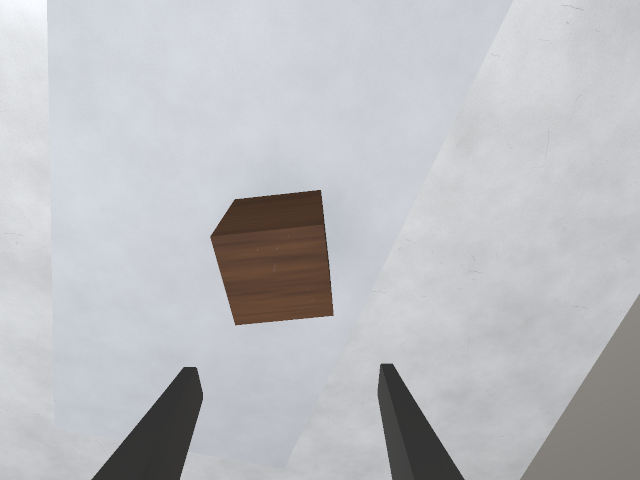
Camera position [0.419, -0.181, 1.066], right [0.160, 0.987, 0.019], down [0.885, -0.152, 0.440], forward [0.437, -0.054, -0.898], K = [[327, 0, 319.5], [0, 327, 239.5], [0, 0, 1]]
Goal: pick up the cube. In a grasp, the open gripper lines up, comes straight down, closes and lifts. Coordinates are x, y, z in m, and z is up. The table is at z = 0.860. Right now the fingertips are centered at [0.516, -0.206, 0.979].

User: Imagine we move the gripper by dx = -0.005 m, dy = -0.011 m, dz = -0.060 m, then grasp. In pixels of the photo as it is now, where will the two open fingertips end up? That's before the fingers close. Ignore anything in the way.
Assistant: [212, 283] and [337, 281]

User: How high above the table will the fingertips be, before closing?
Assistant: 0.060 m

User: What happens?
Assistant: The fingers miss it, and close on air.
